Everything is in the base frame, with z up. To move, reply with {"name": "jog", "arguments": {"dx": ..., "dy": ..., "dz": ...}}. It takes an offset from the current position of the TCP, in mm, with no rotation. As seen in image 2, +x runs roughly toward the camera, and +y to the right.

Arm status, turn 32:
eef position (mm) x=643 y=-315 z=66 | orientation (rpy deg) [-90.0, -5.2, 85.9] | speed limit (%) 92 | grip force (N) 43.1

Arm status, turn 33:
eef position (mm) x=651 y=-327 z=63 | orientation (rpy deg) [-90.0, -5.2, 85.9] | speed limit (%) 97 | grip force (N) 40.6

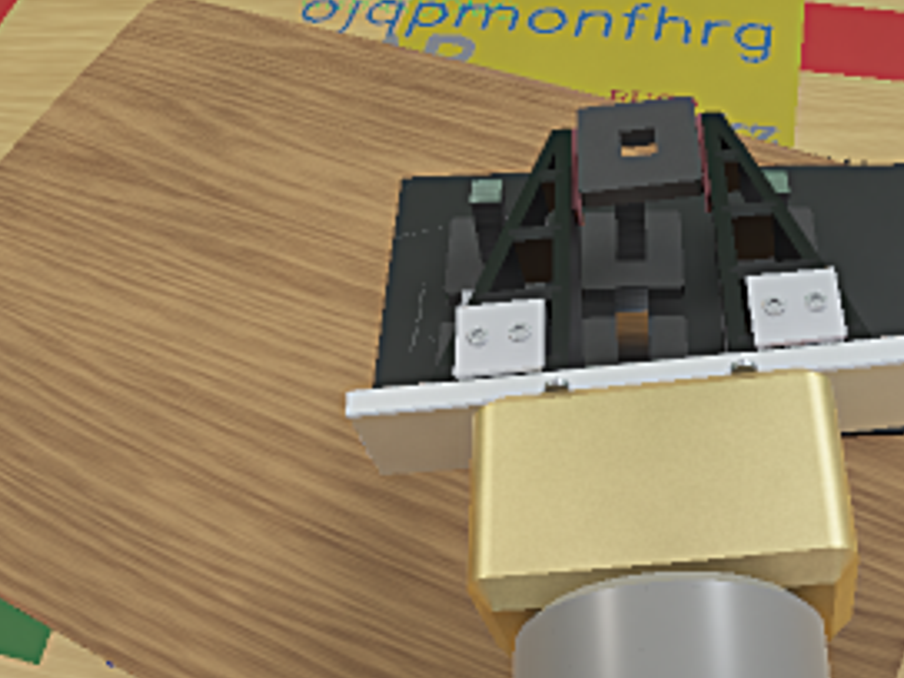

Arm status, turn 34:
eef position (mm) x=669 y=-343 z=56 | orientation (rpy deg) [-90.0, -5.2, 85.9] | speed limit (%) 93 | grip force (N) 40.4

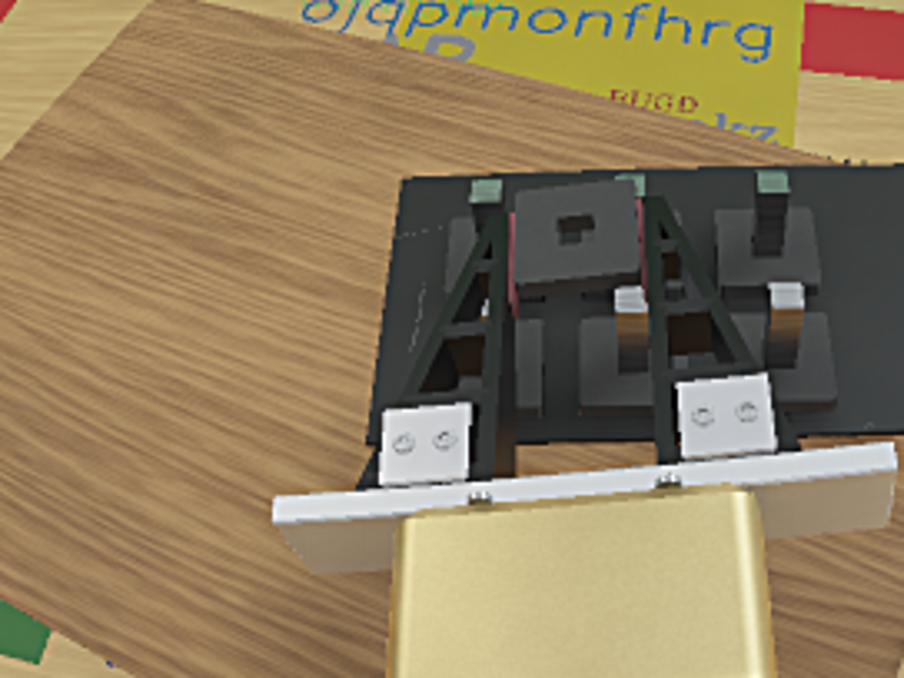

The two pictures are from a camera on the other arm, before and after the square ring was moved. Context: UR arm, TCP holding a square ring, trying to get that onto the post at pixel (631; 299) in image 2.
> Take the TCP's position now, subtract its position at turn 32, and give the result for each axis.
x=26 y=-28 z=-10

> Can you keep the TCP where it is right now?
{"name": "jog", "arguments": {"dx": 0, "dy": 0, "dz": 0}}

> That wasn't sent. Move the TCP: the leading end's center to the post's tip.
{"name": "jog", "arguments": {"dx": 0, "dy": 11, "dz": -21}}
